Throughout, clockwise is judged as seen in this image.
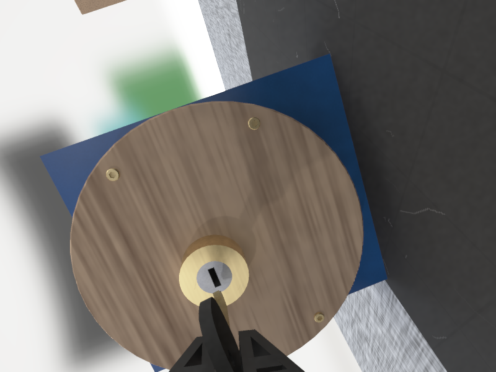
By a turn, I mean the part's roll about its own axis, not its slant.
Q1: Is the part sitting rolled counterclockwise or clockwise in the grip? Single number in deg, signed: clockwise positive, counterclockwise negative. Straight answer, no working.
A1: -20
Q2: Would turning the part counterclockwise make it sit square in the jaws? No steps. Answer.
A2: no
